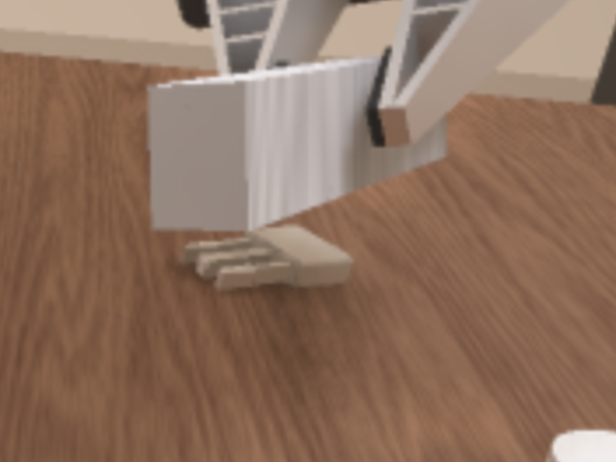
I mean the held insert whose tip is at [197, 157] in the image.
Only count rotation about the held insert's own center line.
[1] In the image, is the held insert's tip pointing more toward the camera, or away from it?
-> toward

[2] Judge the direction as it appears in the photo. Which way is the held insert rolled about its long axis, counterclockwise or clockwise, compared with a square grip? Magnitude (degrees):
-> clockwise, 4 degrees

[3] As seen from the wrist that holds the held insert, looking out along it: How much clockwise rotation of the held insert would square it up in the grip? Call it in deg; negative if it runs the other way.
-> 4
